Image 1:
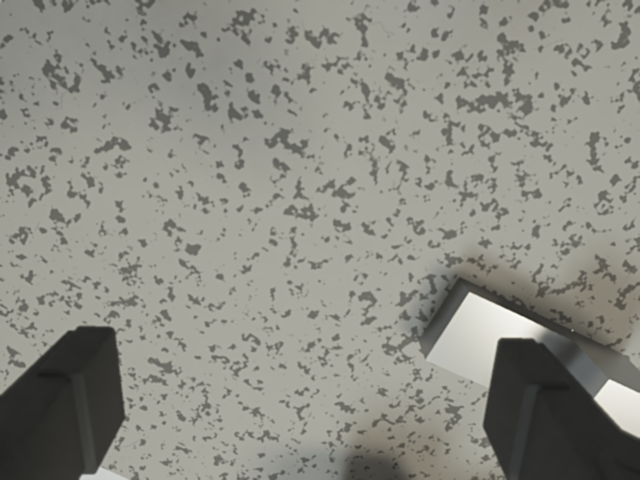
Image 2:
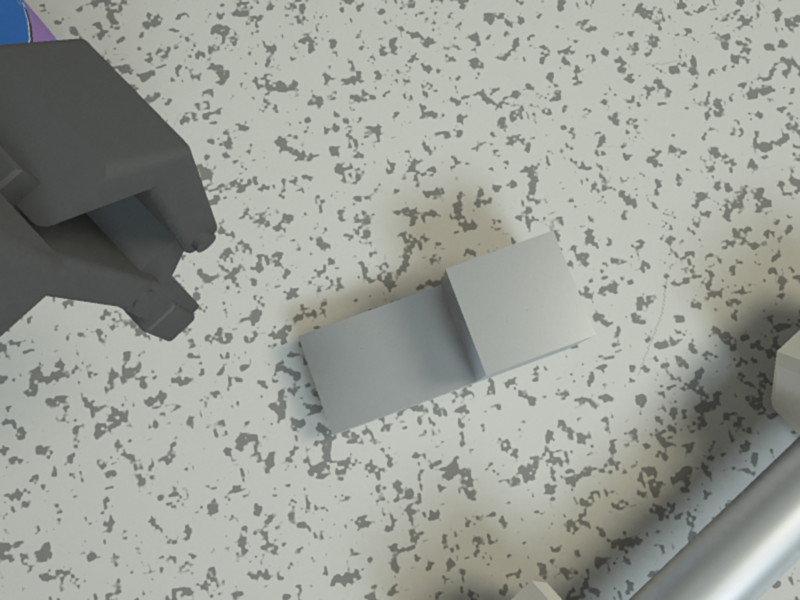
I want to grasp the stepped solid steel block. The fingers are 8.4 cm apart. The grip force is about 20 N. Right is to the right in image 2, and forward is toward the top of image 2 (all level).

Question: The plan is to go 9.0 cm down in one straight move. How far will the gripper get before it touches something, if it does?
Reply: All the way
